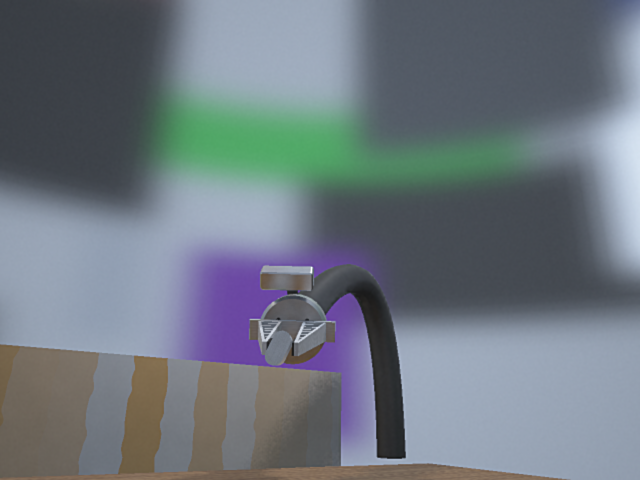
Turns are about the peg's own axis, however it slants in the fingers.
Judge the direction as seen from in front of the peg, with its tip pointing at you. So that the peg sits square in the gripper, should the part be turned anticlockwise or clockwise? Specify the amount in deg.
Anticlockwise, 24°
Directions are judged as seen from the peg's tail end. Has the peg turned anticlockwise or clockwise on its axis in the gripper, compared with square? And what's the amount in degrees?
Anticlockwise, 24°
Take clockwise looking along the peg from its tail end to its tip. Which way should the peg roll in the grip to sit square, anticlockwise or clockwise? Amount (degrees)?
Clockwise, 24°
